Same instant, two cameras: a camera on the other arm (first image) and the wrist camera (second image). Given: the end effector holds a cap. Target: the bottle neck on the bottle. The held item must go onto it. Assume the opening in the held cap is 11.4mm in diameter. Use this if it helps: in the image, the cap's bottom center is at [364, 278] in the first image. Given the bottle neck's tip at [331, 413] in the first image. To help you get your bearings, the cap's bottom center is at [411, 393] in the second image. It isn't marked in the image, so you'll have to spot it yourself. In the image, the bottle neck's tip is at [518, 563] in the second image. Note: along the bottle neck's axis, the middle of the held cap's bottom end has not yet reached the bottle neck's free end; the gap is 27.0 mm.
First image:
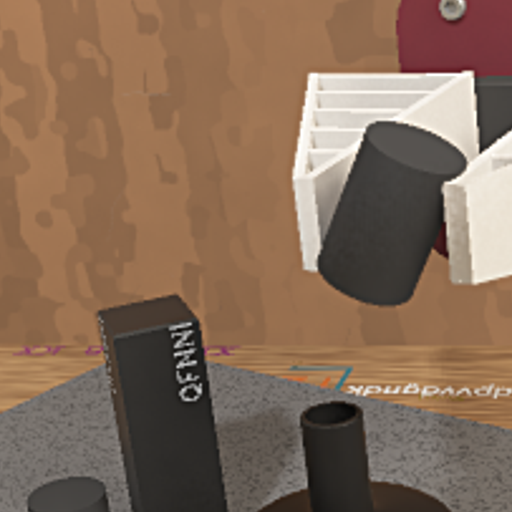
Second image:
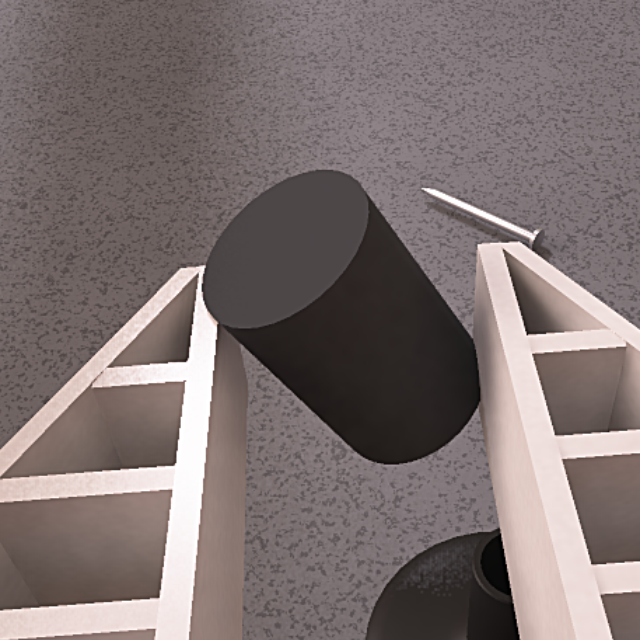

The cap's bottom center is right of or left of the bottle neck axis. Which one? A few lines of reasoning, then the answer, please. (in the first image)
Bottom at [364, 278], bottle neck at [331, 413]
Gap along the axis ≈ 27.0 mm
Pushed straight on, it lands at [380, 433]
Its miss has a component of 46.9 px right
Scale that way ≈ 5.97 px/mm
Offset = 46.9 / 5.97 = 7.9 mm
So: right

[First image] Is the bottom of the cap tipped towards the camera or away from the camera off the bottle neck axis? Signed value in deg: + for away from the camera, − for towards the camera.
12

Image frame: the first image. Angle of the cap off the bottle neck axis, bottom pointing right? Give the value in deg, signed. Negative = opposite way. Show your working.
Bottom at [364, 278]
20 mm back along its center line: [408, 168]
If it were straight, that would be at [351, 155]
The difference has a component of 54.6 px right
At about 6.63 px/mm, that's 54.6 / 6.63 = 8.2 mm
Its back end leans asin(8.2 / 20) = 24° that way, so its bottom points left
So: -24

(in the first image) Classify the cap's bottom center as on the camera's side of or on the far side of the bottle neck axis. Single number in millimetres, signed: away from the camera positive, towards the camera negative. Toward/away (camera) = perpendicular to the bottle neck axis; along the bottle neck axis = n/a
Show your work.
The first image: bottom at [364, 278], bottle neck at [331, 413]
The second image: bottom at [411, 393], bottle neck at [518, 563]
Let g be the gap along the axis, d the offset away from the first image's camera, and s the offset to the right in the first image
s ≈ 7.9 mm
In the first image it looks 20.6 mm out along the axis: 0.91 g + 0.4 d - 0.01 s = 20.6
In the second image it looks 14.6 mm out along the axis: 0.52 g - 0.55 d - 0.65 s = 14.6
Solving: g = 27.2 mm, d = -10.2 mm
So: -10.2
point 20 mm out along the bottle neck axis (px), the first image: [318, 304]
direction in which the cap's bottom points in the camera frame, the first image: [-0.28, 0.80, 0.52]
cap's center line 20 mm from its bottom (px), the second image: [305, 272]
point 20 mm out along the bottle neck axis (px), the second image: [533, 460]
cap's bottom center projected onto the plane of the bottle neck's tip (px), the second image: [413, 540]

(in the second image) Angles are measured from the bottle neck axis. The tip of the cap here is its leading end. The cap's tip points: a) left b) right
b
